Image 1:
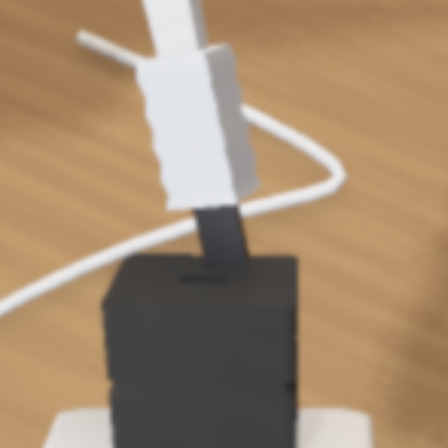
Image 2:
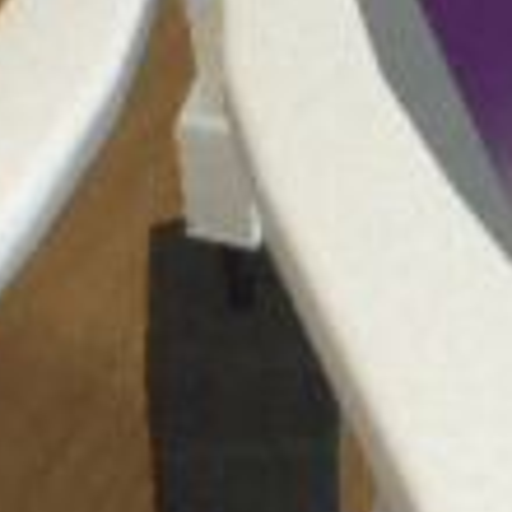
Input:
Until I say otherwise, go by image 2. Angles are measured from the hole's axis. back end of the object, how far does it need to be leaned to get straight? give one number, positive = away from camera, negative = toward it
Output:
+11°
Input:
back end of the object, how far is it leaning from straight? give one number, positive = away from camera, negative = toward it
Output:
-11°
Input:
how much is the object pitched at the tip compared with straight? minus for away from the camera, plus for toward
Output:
-11°
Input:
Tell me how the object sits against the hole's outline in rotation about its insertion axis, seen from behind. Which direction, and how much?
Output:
Clockwise, 20 degrees
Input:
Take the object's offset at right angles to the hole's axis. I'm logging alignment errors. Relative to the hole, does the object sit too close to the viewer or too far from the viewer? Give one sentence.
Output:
It sits too far from the viewer.
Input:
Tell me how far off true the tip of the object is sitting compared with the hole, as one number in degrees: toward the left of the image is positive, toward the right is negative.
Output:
-2°
